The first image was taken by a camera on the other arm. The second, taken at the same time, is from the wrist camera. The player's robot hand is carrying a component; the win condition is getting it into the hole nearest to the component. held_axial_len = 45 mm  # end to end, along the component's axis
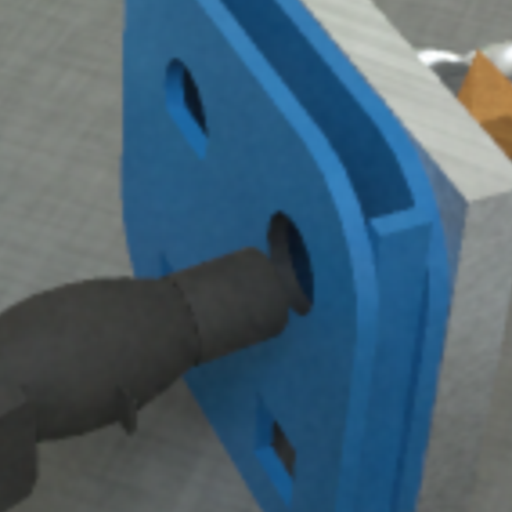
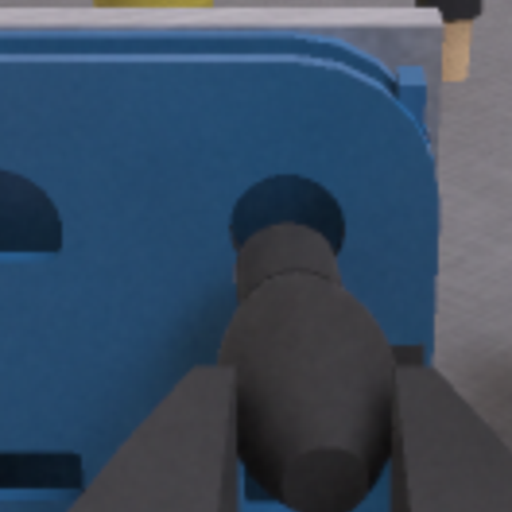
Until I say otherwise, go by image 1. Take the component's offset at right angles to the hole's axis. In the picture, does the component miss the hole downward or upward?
It misses downward in the picture.
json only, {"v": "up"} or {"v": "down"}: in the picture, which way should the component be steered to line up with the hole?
{"v": "up"}
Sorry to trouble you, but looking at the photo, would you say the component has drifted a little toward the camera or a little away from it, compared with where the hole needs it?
away
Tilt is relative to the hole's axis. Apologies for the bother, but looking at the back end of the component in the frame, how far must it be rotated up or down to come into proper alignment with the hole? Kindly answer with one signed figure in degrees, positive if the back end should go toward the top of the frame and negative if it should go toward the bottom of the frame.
+4°
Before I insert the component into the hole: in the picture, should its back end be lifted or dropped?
Lifted
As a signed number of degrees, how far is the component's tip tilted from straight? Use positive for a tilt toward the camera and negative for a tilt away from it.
-4°
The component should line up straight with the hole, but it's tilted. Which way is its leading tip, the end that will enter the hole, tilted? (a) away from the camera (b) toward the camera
a
